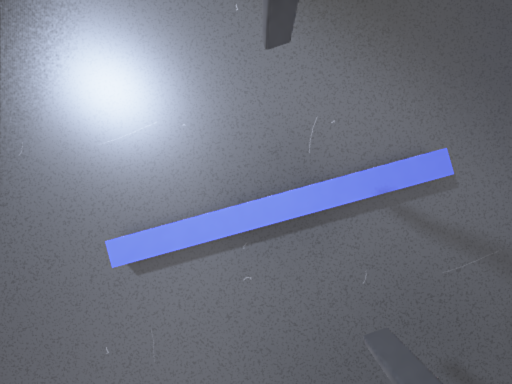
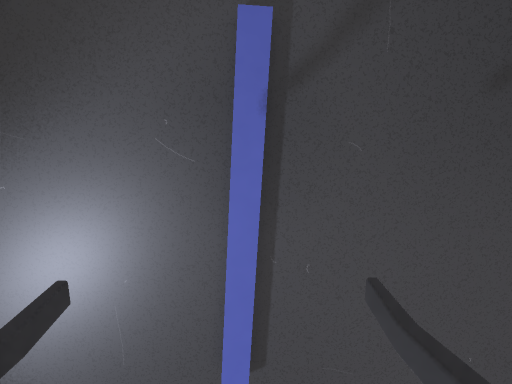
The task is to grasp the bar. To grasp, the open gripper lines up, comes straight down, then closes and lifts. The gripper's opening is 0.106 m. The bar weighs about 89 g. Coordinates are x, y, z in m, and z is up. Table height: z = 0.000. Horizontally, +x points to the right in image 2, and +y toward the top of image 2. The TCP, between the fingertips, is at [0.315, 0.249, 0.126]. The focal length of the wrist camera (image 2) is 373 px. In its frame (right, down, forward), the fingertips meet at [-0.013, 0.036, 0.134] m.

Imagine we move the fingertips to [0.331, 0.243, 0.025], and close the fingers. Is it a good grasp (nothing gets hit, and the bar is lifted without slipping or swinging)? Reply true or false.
false

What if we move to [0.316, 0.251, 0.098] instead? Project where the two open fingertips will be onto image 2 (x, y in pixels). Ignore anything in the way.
[101, 255] and [347, 253]

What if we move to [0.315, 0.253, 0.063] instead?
[124, 225] and [328, 224]

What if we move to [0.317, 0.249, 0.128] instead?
[72, 296] and [372, 292]

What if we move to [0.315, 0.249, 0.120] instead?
[77, 284] and [360, 281]

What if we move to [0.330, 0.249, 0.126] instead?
[113, 292] and [407, 289]

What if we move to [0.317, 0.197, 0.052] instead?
[142, 310] and [323, 308]

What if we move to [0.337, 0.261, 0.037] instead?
[176, 198] and [357, 197]
